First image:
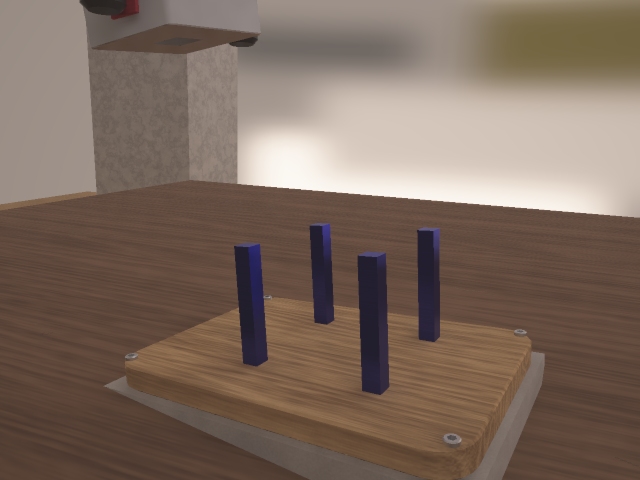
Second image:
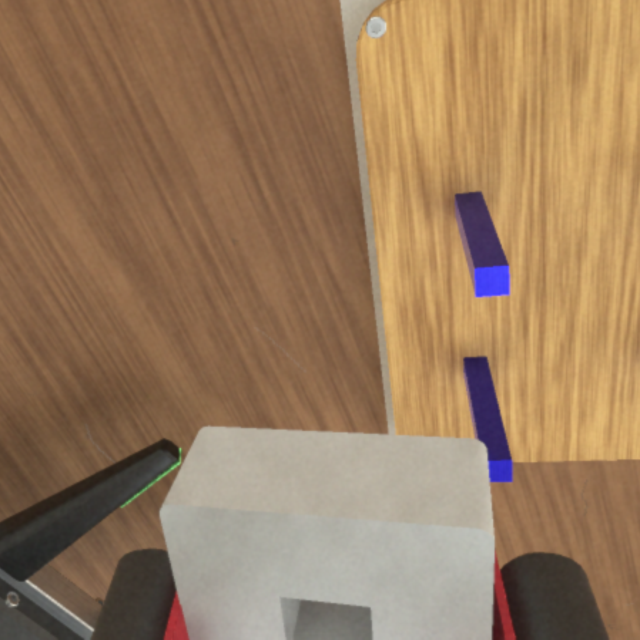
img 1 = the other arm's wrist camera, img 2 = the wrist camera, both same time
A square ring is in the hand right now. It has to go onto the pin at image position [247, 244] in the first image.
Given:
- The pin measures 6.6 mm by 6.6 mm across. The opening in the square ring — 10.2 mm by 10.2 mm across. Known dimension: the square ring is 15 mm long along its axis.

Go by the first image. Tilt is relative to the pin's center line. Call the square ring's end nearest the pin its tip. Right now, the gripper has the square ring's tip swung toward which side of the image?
Right

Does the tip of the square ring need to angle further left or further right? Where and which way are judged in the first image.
Further left

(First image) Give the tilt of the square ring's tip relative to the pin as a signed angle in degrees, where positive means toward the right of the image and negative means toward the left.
+4°

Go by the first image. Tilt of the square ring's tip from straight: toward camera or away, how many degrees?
Away, 2°

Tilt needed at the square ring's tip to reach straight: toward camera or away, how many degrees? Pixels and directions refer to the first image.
Toward, 2°

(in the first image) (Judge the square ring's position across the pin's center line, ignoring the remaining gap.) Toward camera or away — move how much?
22.0 mm away from the camera.

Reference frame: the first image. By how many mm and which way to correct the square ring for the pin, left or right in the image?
16.5 mm right

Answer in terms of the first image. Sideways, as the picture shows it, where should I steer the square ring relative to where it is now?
Further right

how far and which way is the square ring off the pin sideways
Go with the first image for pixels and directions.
16.5 mm left
